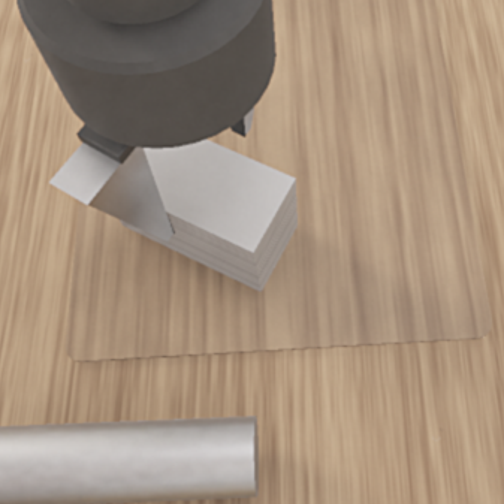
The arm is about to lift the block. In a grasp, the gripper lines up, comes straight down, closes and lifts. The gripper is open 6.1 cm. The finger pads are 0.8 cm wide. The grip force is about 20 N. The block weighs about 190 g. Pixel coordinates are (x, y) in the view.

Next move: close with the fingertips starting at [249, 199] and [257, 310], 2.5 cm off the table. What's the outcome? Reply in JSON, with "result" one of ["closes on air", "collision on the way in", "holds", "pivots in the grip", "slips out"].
{"result": "collision on the way in"}
